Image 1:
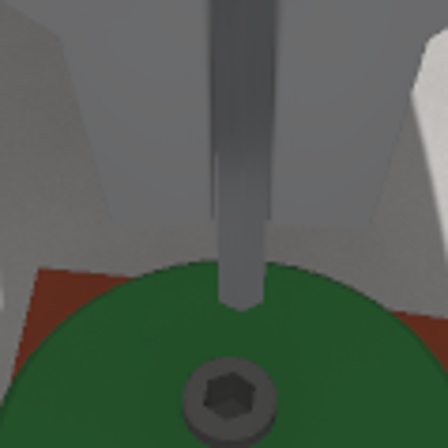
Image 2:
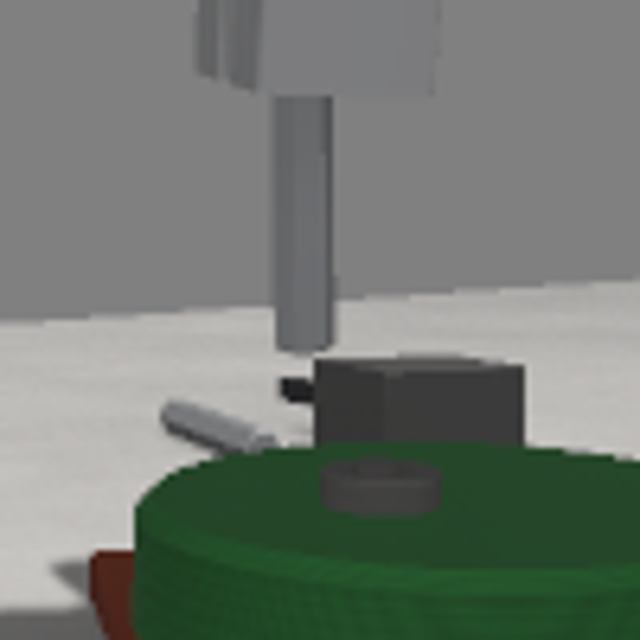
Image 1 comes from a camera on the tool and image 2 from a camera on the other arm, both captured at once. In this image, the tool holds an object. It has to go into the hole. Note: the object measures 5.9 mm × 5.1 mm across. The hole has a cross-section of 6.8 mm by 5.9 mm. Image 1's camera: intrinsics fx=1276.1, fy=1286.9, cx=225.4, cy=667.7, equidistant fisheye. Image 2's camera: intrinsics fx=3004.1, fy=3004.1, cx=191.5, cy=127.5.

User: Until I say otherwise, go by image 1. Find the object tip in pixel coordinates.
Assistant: [241, 292]
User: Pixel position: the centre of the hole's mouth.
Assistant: [229, 395]
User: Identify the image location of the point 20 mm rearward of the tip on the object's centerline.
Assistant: [241, 181]
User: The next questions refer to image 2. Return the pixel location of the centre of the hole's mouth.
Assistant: [382, 469]
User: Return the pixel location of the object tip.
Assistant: [304, 349]
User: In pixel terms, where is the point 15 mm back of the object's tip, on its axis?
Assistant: [302, 191]
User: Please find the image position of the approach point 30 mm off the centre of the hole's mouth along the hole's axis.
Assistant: [389, 153]
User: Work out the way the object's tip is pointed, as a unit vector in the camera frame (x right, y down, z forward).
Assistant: [0.02, 0.99, 0.10]
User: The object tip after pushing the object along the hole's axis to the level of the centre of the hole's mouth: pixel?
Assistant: [302, 469]
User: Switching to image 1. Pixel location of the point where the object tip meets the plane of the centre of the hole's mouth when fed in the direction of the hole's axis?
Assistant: [239, 342]
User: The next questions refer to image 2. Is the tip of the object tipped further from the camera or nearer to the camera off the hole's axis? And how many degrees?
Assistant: 1° further
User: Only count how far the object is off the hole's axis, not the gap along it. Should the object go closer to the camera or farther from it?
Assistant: Farther
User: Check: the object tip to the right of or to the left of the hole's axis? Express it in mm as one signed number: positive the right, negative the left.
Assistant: -7.5
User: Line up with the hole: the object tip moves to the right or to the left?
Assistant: Right
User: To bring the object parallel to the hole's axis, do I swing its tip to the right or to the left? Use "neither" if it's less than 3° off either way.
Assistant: neither
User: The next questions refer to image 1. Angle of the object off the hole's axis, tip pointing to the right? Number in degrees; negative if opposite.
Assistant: 0
